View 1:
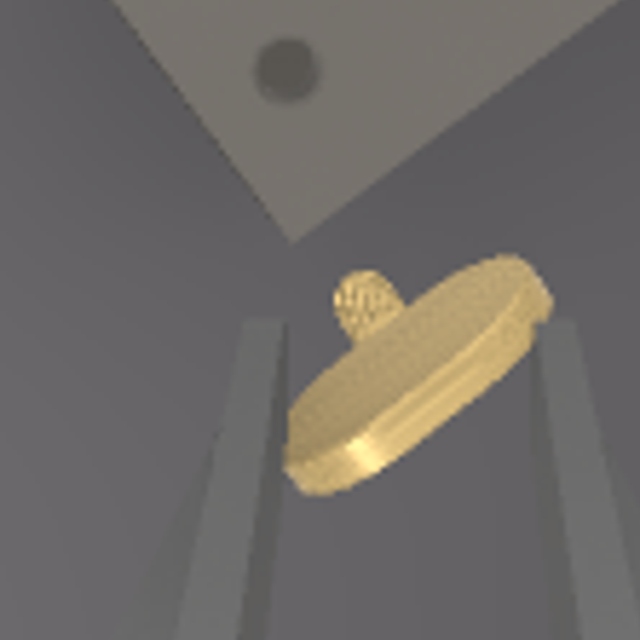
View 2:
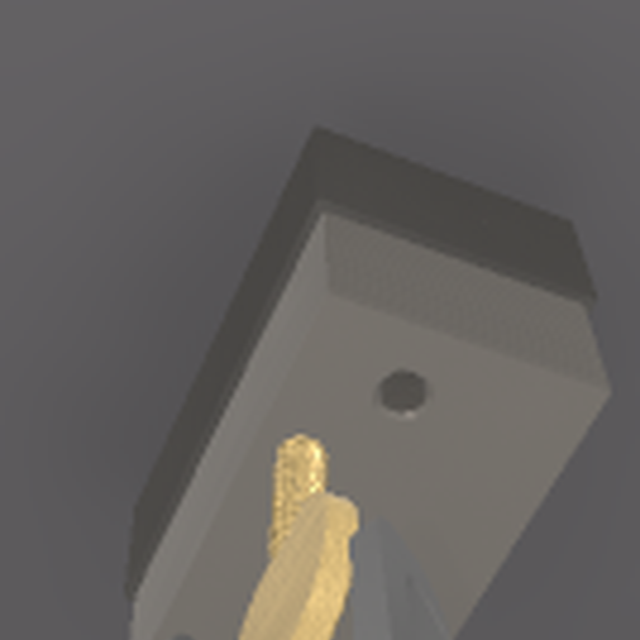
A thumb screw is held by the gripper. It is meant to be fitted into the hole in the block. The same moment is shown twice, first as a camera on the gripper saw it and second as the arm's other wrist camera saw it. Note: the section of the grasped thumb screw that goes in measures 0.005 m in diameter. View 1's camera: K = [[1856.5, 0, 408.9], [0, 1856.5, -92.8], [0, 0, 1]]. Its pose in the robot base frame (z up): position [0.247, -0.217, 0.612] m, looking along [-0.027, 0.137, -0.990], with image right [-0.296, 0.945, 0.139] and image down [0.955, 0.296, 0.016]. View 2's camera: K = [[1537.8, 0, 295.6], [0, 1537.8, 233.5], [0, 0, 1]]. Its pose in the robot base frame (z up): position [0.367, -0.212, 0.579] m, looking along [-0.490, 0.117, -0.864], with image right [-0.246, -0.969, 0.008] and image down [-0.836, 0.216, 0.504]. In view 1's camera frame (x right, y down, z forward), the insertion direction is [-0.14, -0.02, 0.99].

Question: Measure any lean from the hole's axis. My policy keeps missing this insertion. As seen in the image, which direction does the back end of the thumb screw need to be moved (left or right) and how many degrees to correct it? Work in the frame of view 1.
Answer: Left, 2.9 degrees

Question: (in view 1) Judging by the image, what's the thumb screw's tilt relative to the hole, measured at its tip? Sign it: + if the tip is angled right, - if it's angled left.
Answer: -2.9°

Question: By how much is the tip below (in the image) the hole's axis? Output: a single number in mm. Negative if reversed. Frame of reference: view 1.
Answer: 16.3

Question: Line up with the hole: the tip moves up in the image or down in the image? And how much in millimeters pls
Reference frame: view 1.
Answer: Up, 16.3 mm

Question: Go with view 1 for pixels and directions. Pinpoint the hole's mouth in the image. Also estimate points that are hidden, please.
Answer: (289, 70)

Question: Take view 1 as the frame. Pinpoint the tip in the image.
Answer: (363, 300)

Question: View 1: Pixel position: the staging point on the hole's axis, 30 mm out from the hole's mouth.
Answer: (317, 109)

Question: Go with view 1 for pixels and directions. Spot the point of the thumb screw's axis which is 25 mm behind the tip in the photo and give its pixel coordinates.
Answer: (422, 386)

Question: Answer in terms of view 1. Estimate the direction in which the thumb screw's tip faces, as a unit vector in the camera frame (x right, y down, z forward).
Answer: [-0.19, -0.03, 0.98]

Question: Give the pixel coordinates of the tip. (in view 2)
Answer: (301, 455)

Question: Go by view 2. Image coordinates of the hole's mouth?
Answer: (403, 394)

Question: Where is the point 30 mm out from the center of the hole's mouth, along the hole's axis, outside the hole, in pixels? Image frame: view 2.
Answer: (424, 575)

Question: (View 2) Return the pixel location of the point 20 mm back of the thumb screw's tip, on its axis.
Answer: (292, 603)

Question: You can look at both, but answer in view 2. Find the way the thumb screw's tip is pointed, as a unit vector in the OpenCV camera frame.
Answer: [0.04, -0.51, 0.86]

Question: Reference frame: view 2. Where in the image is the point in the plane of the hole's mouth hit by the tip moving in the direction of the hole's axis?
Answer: (299, 310)

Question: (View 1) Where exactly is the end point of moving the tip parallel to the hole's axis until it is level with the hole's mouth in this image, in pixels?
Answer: (332, 239)

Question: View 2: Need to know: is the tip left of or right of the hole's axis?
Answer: Left
